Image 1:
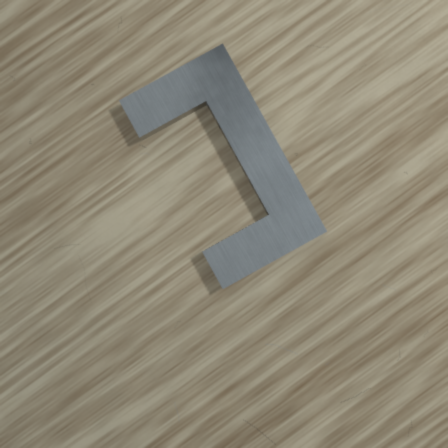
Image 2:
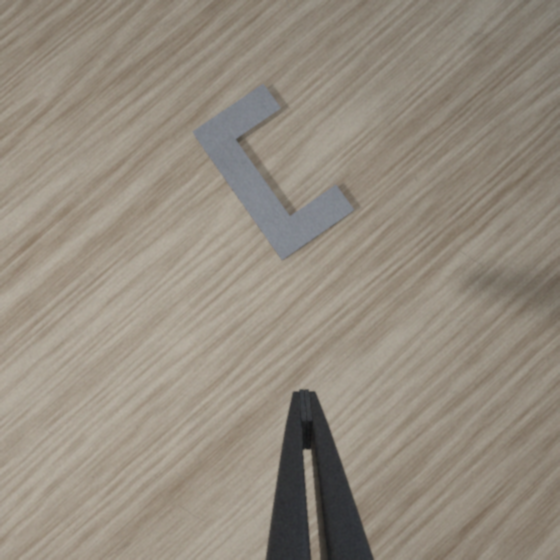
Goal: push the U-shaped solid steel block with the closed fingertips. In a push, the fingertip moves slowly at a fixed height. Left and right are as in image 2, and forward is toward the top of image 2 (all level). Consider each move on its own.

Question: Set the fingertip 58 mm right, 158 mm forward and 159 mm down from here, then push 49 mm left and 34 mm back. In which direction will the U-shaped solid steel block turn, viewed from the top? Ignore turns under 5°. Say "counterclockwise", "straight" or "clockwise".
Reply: clockwise

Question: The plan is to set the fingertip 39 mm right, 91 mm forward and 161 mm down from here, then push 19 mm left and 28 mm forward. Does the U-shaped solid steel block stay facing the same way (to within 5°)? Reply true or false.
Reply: true

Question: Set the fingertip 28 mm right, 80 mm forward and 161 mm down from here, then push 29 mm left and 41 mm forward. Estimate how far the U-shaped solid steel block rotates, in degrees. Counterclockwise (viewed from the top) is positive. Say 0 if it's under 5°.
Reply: 0

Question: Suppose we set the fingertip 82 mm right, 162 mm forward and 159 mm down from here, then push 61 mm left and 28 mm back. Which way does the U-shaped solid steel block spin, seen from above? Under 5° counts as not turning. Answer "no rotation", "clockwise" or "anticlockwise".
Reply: clockwise

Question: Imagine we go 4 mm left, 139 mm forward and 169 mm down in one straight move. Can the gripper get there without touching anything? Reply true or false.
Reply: false

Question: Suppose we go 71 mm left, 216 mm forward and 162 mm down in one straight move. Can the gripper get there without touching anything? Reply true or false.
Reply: false

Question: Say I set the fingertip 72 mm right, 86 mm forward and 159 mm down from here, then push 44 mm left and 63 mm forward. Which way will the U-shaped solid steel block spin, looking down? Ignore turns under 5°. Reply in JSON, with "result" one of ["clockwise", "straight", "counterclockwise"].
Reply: {"result": "counterclockwise"}

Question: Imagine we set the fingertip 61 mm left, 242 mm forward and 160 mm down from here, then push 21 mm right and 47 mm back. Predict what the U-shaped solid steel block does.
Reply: It slides along with almost no turn.

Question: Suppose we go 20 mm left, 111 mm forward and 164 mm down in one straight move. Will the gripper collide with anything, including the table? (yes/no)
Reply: yes
